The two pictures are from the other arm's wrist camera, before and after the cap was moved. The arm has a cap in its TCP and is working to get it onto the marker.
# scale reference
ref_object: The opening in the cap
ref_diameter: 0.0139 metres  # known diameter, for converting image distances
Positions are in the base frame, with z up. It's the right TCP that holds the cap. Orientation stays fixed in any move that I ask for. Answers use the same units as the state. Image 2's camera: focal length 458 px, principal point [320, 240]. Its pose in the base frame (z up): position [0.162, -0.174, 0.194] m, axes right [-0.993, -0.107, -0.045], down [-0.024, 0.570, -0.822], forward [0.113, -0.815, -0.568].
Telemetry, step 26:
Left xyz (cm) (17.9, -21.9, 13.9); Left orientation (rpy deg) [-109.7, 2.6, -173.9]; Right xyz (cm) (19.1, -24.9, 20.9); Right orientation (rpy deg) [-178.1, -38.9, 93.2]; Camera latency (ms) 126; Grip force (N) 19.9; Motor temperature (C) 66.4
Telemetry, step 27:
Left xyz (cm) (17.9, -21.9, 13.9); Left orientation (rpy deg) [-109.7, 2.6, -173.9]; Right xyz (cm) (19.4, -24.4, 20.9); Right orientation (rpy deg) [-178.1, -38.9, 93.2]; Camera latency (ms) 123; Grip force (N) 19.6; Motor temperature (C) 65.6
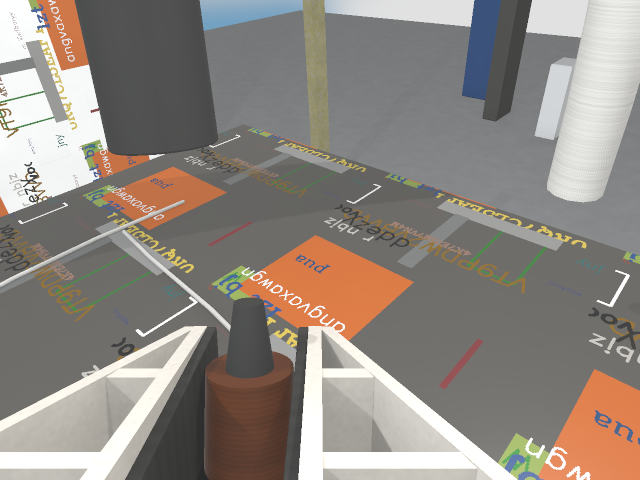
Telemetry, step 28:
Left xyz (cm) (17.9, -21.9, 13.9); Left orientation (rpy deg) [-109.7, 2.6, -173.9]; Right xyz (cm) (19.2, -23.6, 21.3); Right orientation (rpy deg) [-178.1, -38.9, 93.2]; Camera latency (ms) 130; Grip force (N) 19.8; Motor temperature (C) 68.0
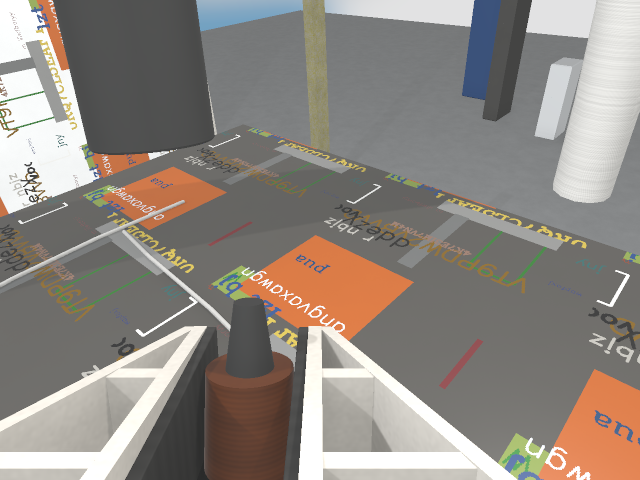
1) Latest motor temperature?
68.0 C
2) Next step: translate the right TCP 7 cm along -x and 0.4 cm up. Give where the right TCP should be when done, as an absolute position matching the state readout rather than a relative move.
(12.2, -23.6, 21.7)
